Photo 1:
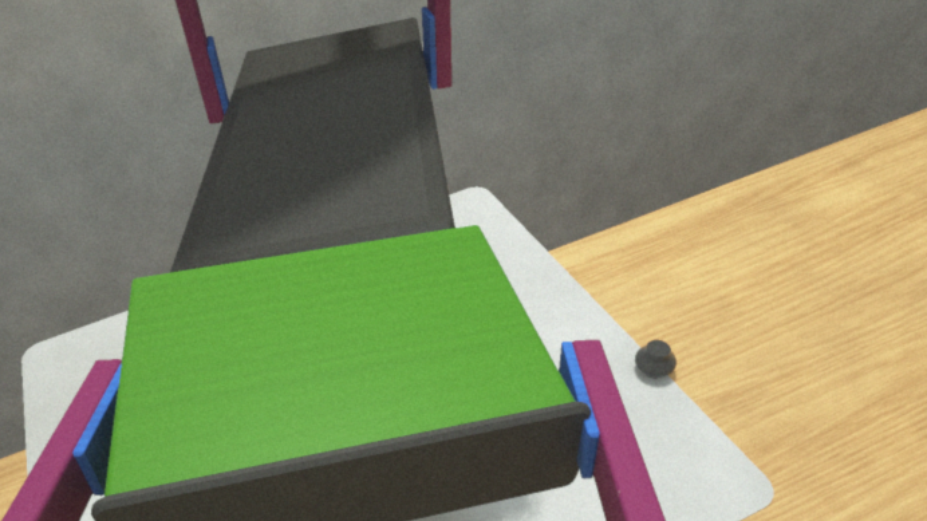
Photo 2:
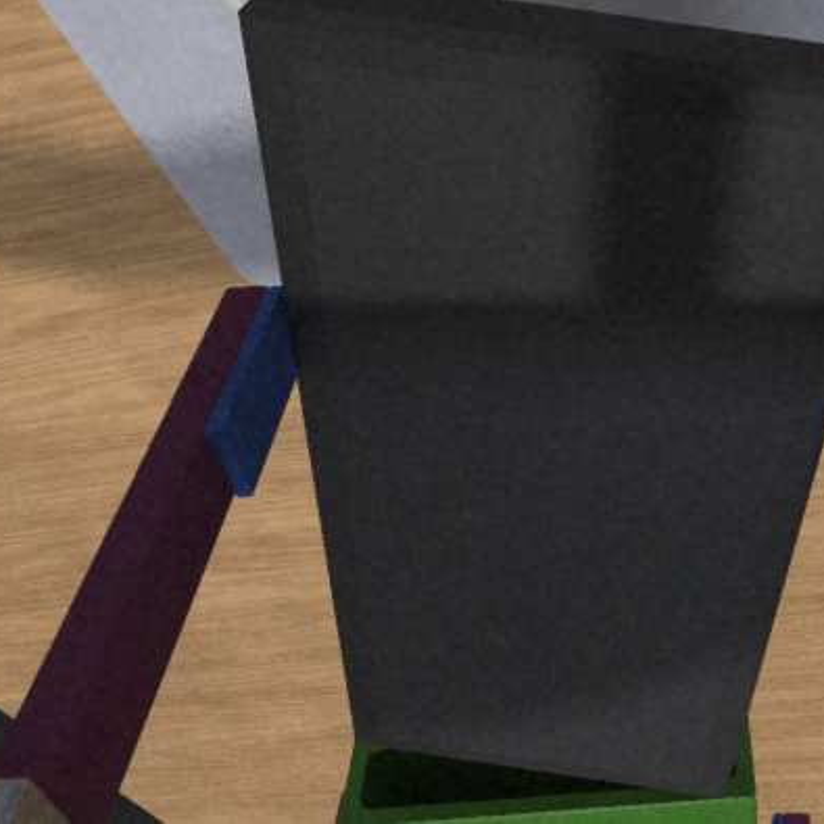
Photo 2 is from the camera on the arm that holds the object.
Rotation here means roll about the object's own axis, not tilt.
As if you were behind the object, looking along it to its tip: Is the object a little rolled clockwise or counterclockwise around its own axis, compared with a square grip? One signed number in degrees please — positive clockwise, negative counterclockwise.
+7

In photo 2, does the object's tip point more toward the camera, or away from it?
away

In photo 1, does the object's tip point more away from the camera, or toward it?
toward
